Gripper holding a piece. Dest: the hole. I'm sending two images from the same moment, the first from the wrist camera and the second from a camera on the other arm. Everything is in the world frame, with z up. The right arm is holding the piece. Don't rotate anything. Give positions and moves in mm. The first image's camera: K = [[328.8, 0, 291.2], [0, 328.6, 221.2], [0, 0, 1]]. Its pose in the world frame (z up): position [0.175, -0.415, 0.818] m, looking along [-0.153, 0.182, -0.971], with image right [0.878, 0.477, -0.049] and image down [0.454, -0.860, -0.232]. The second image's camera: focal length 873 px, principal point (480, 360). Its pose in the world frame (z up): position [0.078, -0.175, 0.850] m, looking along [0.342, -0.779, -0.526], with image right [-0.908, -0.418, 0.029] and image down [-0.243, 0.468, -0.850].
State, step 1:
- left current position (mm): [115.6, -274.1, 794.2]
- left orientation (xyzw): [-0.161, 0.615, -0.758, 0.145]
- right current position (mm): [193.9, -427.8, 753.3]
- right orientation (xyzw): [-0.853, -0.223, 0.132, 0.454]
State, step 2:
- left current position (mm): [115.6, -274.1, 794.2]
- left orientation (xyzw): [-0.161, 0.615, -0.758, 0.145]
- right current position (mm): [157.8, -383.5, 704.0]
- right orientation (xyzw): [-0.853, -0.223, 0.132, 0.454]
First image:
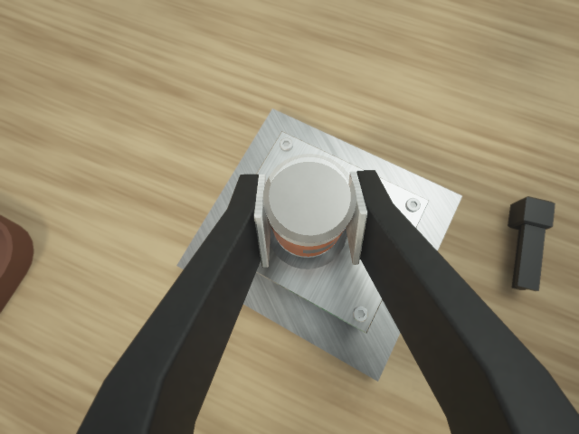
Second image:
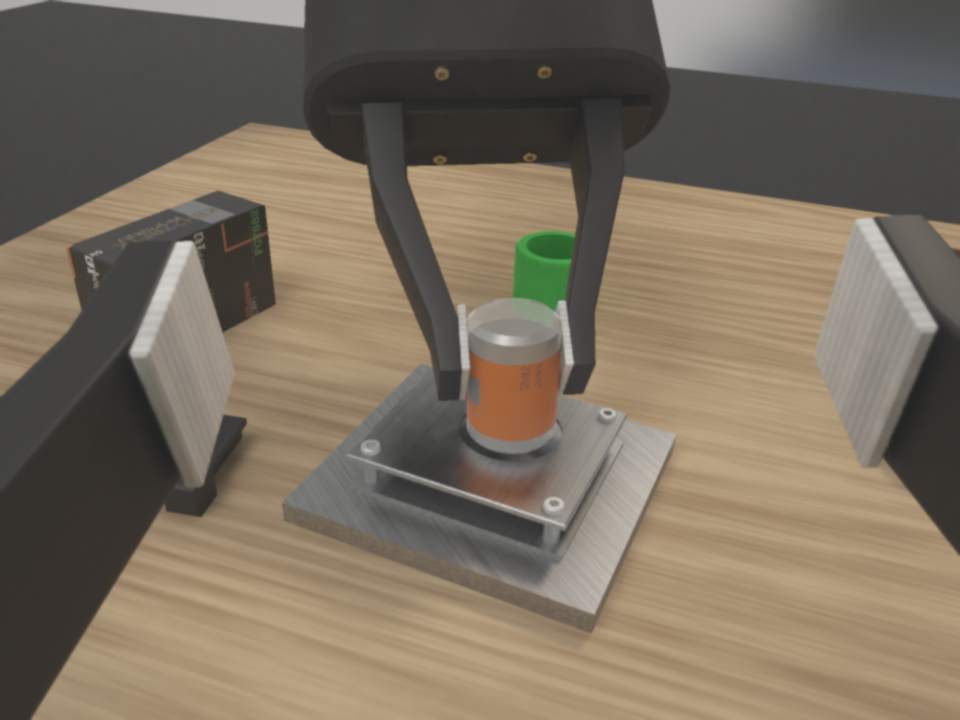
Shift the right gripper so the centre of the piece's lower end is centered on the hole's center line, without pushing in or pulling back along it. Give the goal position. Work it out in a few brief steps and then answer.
Now at [157.8, -383.5, 704.0]
Move by [0.9, -1.6, 0.0]
x: 157.8 + 0.9 = 158.7
y: -383.5 - 1.6 = -385.1
z: 704.0 + 0.0 = 704.0
So: [158.7, -385.1, 704.0]
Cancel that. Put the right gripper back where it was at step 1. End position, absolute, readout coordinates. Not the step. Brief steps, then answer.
Now at [157.8, -383.5, 704.0]
Move by [36.1, -44.3, 49.3]
x: 157.8 + 36.1 = 193.9
y: -383.5 - 44.3 = -427.8
z: 704.0 + 49.3 = 753.3
So: [193.9, -427.8, 753.3]
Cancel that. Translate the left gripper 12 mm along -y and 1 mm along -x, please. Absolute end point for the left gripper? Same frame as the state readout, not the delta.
[114.6, -286.1, 794.2]
